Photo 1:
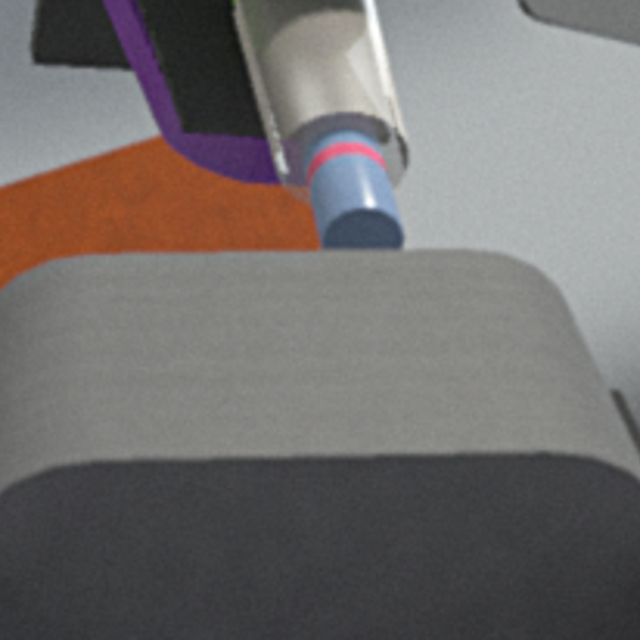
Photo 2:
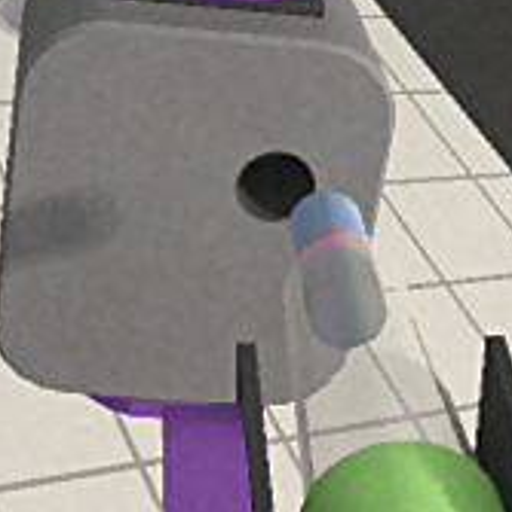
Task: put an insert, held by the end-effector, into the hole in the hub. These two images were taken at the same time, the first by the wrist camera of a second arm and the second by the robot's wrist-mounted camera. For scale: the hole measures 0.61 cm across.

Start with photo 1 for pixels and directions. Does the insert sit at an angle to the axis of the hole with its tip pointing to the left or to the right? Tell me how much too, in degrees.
left, 1.5°

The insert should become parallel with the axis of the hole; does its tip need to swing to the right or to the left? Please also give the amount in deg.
right, 1.5°

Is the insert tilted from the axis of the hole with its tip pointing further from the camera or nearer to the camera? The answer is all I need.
nearer

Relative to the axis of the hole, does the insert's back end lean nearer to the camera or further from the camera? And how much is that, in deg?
further, 2.5°

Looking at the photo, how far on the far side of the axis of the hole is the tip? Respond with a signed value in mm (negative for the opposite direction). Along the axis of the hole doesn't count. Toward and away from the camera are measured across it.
-1.5

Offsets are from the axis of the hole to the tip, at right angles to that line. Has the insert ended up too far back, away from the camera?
No
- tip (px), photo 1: (363, 241)
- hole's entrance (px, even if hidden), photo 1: (345, 369)
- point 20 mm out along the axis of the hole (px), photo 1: (296, 174)
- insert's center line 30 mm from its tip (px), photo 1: (308, 27)
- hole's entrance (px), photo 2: (275, 187)
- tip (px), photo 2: (325, 221)
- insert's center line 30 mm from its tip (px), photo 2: (389, 486)
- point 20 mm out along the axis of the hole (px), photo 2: (309, 335)
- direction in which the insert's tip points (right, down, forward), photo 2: [-0.02, -0.30, 0.95]
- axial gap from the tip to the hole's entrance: 9.1 mm
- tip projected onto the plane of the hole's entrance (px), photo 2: (308, 161)
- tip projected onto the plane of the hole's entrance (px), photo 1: (392, 337)
